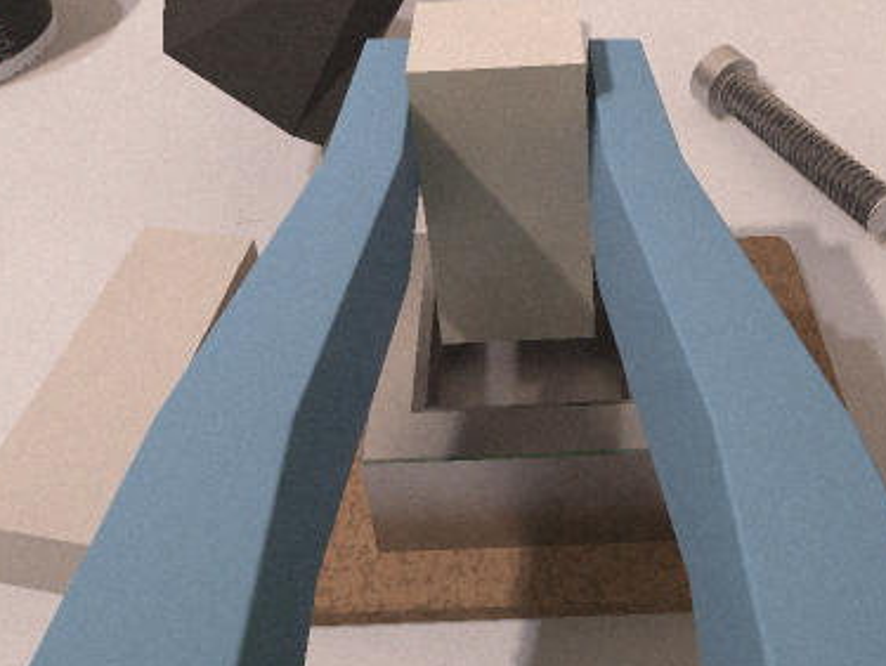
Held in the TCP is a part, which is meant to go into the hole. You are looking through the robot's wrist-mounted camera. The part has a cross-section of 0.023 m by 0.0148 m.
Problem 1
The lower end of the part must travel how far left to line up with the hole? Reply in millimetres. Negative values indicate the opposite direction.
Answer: -0.7

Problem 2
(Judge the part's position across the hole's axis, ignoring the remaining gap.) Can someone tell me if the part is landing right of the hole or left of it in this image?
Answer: It's landing left of it.

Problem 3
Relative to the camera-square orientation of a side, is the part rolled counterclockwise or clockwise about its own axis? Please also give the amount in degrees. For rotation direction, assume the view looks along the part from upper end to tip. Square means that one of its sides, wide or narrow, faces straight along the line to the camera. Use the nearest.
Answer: Clockwise, 3.4°

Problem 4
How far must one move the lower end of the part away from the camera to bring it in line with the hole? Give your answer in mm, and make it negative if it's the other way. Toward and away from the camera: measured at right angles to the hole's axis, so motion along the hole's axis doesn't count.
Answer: -3.5

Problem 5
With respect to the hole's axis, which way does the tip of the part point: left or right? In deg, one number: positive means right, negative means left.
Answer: -0.1

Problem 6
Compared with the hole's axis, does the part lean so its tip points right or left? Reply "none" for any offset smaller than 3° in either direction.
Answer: none

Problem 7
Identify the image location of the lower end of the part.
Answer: [517, 296]

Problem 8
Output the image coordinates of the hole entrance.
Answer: [524, 326]

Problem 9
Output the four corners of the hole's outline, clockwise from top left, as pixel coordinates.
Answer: [434, 270], [612, 262], [628, 391], [424, 400]

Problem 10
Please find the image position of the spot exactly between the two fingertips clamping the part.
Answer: [503, 98]

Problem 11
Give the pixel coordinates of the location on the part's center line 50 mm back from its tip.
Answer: [496, 39]

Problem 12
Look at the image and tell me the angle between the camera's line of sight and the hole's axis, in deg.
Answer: 36.4°

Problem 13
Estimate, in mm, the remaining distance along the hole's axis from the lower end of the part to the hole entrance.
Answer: 2.4 mm

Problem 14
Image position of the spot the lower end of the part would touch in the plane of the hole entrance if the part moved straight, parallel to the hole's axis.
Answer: [518, 306]

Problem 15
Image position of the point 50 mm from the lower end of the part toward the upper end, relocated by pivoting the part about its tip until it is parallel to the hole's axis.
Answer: [495, 38]

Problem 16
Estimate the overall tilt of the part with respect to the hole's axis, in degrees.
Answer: 0.2°
